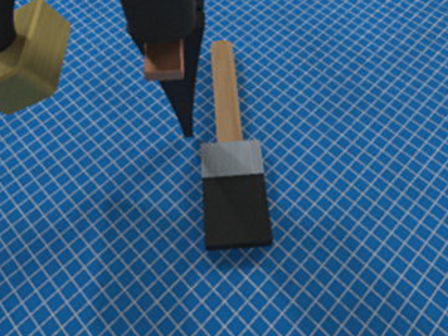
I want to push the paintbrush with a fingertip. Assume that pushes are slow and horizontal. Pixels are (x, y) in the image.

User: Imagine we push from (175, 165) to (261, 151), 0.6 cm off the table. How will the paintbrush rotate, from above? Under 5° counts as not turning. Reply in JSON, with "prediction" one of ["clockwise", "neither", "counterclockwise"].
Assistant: {"prediction": "counterclockwise"}
